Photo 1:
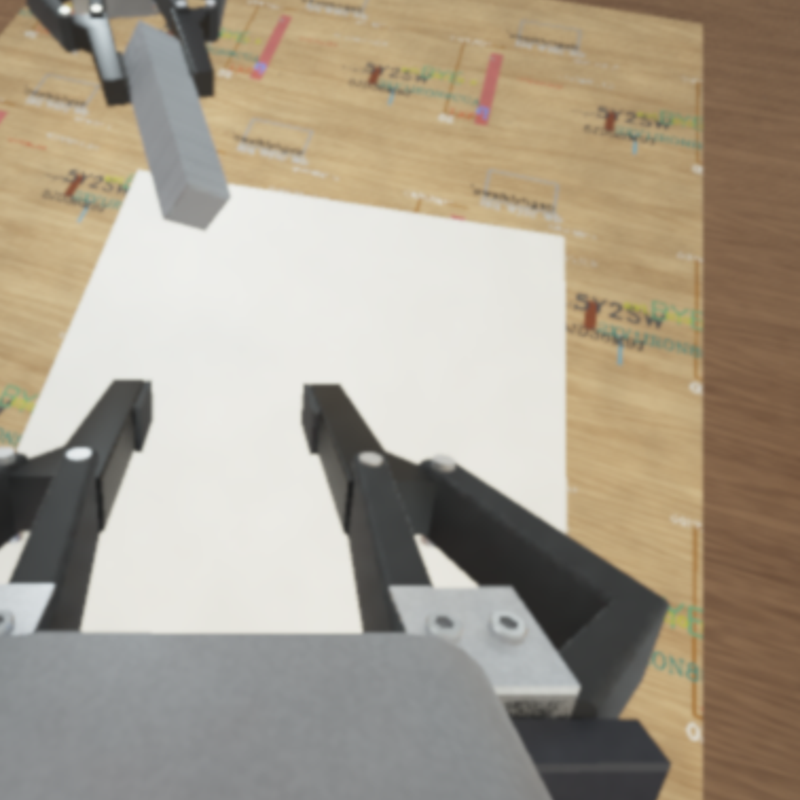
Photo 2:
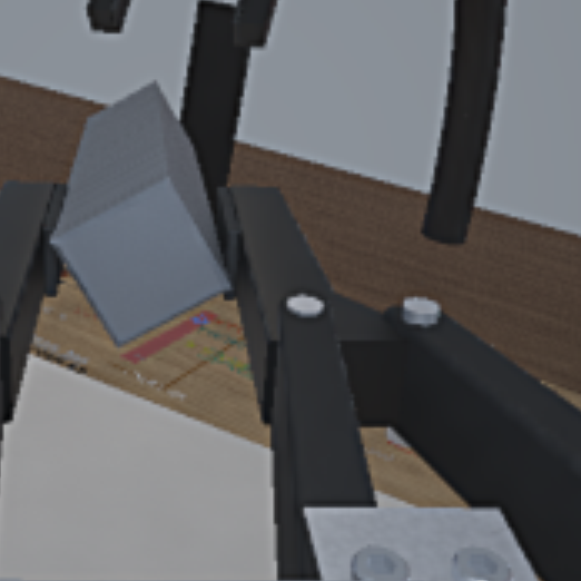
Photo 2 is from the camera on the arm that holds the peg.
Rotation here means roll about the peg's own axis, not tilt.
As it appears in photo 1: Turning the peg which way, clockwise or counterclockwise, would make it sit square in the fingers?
counterclockwise
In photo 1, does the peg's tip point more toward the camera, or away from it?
toward
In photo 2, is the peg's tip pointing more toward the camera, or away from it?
away
